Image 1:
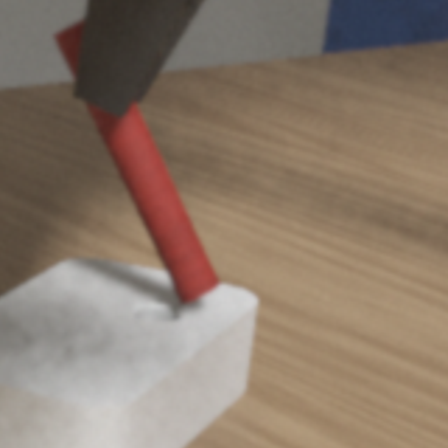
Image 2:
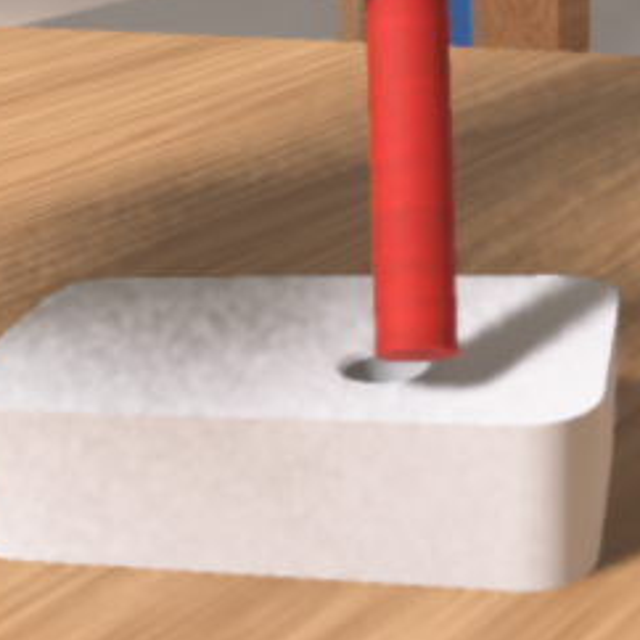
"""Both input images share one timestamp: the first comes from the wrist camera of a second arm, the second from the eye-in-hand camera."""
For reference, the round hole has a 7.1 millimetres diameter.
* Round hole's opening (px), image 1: [157, 312]
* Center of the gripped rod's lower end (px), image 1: [200, 293]
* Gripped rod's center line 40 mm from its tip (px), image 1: [87, 55]
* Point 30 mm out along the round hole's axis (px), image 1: [177, 119]
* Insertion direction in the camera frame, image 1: [-0.05, 0.88, 0.47]
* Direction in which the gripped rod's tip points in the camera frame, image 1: [0.46, 0.85, 0.25]
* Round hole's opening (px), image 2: [383, 364]
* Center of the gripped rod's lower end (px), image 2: [416, 355]
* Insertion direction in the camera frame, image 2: [0.10, 0.86, 0.50]
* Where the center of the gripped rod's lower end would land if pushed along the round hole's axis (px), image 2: [417, 390]
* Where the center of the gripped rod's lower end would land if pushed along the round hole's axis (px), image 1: [198, 312]
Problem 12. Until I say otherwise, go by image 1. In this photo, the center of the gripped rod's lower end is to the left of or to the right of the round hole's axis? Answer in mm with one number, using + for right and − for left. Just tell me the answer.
6.4
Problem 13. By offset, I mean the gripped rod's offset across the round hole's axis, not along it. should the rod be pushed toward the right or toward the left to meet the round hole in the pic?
toward the left
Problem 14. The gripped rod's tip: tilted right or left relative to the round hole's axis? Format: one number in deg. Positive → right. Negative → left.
32
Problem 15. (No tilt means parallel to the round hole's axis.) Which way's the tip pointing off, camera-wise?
Toward the camera.
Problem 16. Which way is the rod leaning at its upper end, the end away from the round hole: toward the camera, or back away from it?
Back away from it
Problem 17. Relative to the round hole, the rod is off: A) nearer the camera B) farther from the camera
B
